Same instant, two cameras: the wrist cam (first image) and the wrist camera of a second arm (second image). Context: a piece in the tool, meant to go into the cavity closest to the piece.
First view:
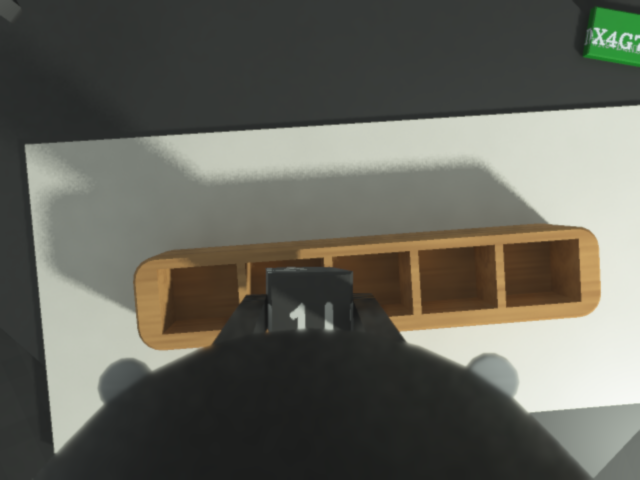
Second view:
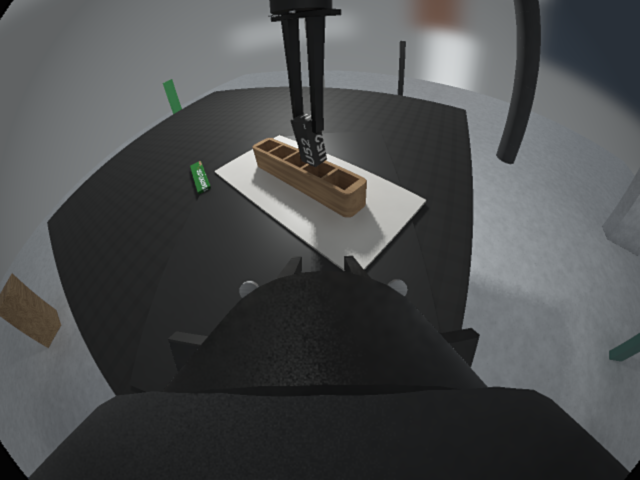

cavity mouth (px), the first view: (286, 292)
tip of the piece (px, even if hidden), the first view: (298, 292)
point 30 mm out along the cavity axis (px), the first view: (286, 305)
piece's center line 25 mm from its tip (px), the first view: (303, 297)
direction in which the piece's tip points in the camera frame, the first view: [-0.10, 0.04, 0.99]
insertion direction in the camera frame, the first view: [-0.05, -0.05, 1.00]
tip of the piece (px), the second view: (314, 160)
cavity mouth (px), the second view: (318, 168)
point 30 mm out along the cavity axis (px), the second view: (316, 146)
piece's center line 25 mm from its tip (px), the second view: (310, 143)
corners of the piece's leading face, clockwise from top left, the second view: (303, 161), (313, 154), (326, 160), (315, 167)
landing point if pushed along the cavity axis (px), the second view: (315, 167)
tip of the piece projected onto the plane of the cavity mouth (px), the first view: (297, 288)
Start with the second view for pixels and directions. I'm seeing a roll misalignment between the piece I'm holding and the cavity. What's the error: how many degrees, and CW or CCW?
3° CW
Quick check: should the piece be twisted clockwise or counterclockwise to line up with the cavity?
counterclockwise
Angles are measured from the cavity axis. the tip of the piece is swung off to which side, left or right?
right
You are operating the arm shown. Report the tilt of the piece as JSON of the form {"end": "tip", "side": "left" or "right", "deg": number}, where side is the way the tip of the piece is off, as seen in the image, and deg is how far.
{"end": "tip", "side": "right", "deg": 6}
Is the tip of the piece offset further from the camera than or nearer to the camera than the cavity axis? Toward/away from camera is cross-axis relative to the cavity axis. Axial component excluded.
further
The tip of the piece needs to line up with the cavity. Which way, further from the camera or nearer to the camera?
nearer
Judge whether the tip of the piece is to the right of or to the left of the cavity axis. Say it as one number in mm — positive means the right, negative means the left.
-4
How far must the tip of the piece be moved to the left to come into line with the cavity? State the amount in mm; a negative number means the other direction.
-4
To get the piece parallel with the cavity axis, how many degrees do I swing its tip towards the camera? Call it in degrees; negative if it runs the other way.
0
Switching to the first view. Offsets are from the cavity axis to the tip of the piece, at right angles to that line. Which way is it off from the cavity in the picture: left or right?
Right
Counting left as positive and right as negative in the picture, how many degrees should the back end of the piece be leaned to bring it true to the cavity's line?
3°
